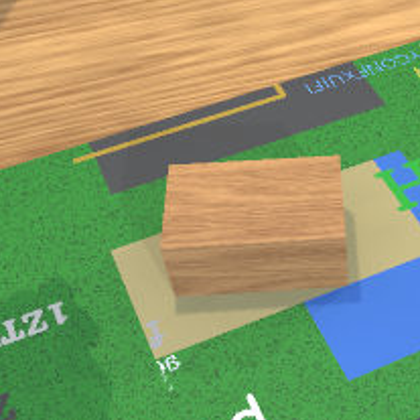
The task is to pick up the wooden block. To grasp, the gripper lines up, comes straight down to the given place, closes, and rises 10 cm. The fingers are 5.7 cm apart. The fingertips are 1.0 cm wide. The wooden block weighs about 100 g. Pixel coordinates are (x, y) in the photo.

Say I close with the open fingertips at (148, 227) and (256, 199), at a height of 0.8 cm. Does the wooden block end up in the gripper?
No.
